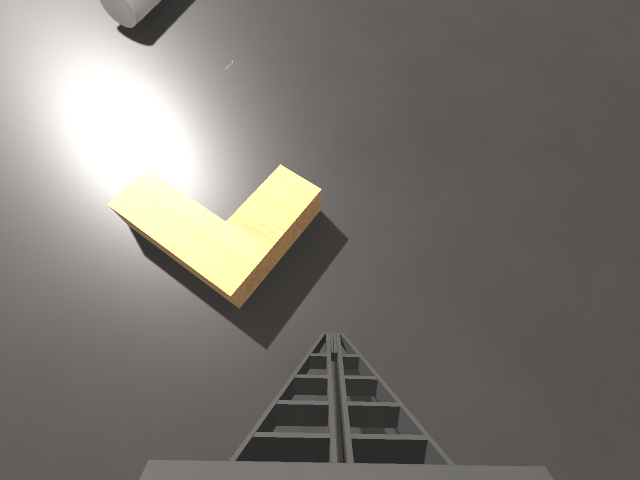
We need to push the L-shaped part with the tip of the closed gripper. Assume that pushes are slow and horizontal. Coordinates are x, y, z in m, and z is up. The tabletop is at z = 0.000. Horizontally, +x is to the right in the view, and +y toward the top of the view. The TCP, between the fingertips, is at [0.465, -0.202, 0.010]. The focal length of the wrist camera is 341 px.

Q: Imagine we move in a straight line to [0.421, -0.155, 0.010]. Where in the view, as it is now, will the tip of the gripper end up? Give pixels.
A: [250, 248]

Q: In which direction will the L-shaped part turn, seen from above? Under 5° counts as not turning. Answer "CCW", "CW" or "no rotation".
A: no rotation

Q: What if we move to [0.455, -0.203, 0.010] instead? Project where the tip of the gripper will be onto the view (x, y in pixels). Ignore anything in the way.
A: [311, 338]
